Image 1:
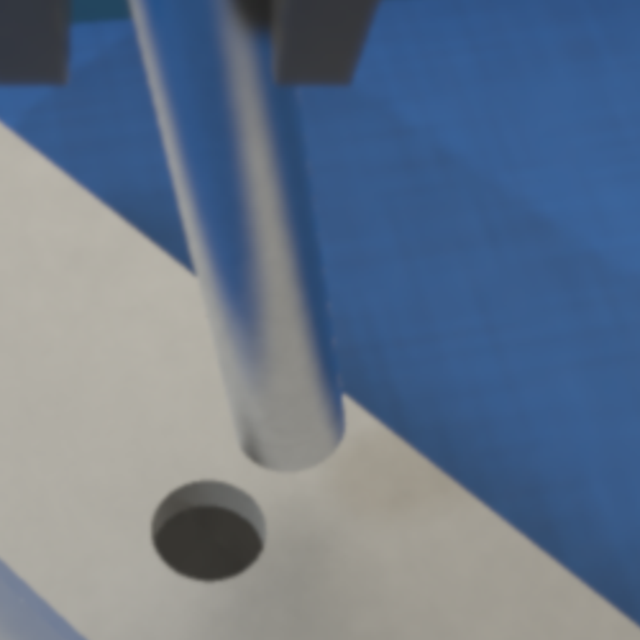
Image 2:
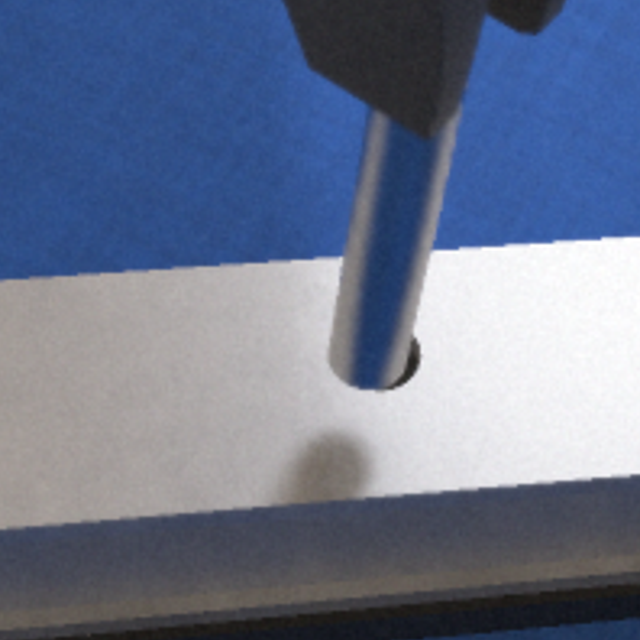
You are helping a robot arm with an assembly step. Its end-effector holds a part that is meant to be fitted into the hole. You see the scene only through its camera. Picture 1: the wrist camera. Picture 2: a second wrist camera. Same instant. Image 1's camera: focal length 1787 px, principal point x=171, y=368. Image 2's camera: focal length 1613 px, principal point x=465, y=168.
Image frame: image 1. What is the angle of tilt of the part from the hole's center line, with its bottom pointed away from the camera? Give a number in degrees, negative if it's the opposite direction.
1

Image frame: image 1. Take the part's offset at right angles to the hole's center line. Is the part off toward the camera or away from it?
away

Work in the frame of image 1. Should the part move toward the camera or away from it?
toward

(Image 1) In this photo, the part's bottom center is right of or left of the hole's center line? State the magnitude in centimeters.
right, 0.54 cm
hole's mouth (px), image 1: x=208, y=530
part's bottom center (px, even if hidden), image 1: x=291, y=430
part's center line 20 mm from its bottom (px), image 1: x=257, y=254
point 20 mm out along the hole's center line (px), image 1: x=214, y=375
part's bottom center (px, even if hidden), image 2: x=366, y=362
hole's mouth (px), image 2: x=380, y=354
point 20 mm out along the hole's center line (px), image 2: x=384, y=251
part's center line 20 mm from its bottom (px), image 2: x=391, y=230
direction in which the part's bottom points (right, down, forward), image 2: [-0.16, 0.67, 0.73]
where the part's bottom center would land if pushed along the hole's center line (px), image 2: x=365, y=406
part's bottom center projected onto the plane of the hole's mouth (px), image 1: x=284, y=498

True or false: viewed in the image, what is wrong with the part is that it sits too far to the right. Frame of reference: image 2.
False
